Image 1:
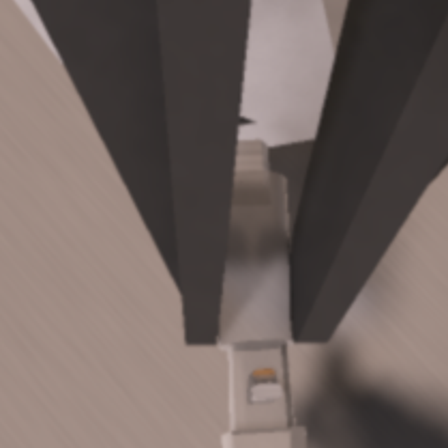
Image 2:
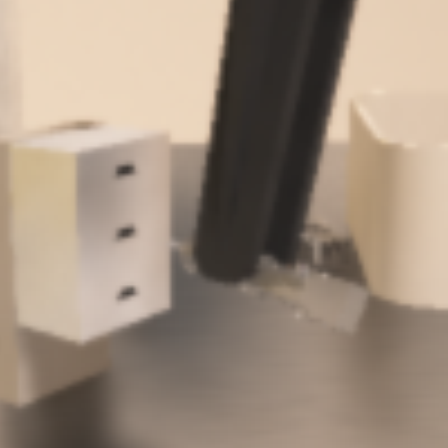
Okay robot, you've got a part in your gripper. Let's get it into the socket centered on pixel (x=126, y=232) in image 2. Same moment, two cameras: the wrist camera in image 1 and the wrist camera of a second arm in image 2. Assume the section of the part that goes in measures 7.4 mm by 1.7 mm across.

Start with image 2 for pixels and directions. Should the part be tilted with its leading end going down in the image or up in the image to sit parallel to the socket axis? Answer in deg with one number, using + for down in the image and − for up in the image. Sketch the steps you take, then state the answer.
Leading end at [174, 244]
50 mm back along its center line: [337, 303]
If it were straight, that would be at [339, 277]
The difference has a component of 26.5 px down in the image
At about 4.1 px/mm, that's 26.5 / 4.1 = 6.5 mm
Its rear end leans asin(6.5 / 50) = 7° that way, so its leading end points up in the image
=> +7

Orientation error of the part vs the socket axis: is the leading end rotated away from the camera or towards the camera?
towards

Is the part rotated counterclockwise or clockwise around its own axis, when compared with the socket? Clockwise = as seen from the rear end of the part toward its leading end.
clockwise

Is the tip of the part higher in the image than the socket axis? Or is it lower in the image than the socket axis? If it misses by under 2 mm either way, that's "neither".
neither

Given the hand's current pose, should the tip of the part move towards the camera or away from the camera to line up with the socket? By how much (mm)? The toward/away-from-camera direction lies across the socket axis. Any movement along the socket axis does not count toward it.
6.9 mm towards
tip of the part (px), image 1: [244, 141]
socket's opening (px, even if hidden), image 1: [197, 59]
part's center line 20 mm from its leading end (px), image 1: [252, 278]
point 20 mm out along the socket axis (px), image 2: [183, 243]
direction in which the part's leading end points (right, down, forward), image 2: [-0.68, -0.28, 0.68]
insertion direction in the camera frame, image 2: [-0.68, -0.14, 0.72]
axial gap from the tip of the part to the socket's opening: 12.1 mm
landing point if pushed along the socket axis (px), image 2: [140, 237]
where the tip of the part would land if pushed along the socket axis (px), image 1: [242, 62]

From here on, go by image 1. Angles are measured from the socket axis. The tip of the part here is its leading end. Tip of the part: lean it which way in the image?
Right

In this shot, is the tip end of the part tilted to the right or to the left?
It's tilted to the left.
